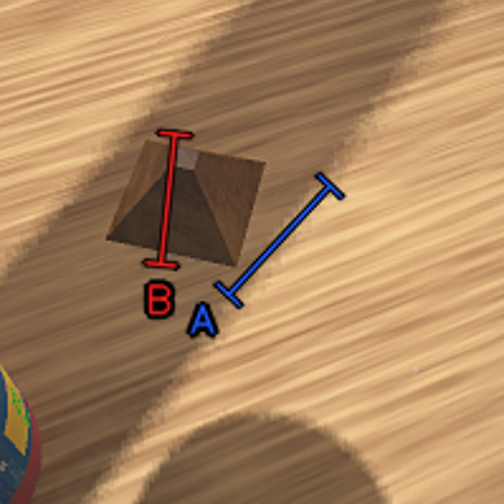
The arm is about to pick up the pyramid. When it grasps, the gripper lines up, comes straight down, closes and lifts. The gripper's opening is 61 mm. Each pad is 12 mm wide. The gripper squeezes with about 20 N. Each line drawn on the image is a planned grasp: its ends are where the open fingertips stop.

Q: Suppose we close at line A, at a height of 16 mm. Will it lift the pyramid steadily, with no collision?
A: No
